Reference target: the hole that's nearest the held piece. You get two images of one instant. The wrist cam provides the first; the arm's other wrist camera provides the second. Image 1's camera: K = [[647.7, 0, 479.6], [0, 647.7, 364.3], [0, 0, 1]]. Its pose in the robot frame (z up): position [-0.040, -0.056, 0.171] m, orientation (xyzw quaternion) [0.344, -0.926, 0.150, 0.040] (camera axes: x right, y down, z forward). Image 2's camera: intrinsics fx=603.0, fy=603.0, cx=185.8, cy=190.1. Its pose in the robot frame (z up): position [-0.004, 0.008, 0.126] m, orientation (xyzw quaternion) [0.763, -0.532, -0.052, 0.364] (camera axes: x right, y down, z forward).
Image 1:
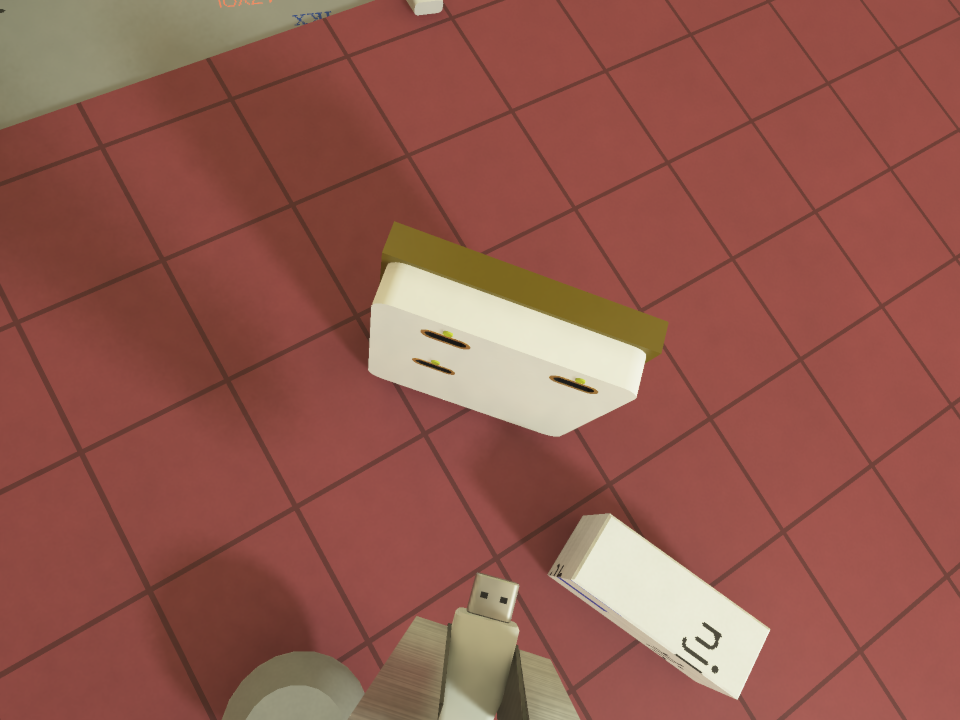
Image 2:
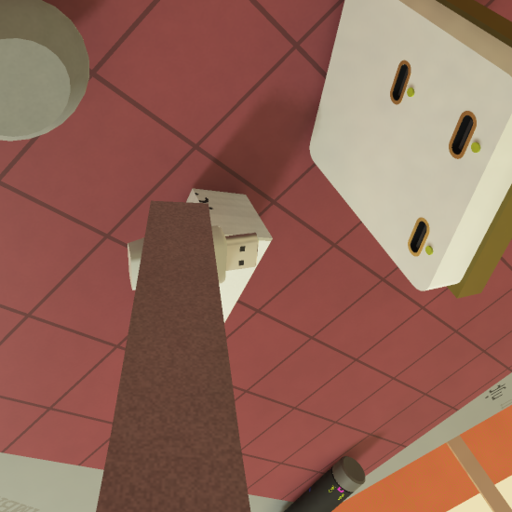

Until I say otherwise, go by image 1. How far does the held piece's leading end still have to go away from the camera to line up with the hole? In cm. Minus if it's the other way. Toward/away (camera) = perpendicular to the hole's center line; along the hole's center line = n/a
-0.04
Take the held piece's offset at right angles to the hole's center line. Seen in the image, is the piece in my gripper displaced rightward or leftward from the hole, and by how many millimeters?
Leftward, 4.0 mm
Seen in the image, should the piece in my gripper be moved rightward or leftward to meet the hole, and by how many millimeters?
Rightward, 4.0 mm
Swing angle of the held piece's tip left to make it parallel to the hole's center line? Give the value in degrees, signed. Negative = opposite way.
-1
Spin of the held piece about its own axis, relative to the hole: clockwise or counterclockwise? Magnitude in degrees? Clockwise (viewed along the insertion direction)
5° counterclockwise
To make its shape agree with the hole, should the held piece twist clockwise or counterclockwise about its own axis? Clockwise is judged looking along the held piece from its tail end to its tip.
Clockwise
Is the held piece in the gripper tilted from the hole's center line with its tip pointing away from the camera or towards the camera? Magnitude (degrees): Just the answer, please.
6° towards
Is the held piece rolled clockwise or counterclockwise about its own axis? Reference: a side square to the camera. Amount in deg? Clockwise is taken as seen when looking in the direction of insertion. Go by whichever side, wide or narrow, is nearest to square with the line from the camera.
7° clockwise
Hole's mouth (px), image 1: [573, 384]
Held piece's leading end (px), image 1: [498, 578]
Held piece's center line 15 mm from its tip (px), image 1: [476, 662]
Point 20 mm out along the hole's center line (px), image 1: [547, 481]
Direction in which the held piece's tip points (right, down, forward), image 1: [0.26, -0.95, 0.19]
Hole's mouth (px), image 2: [418, 237]
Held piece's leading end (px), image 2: [255, 249]
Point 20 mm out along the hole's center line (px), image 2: [339, 252]
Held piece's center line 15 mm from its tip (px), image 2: [182, 259]
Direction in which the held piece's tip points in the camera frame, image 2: [0.98, -0.11, 0.18]
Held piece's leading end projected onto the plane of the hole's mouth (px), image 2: [420, 220]
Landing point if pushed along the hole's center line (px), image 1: [553, 379]
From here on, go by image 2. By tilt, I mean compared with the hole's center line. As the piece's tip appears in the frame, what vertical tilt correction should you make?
Tip tilted up
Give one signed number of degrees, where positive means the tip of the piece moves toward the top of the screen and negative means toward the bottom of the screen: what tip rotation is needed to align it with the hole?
3
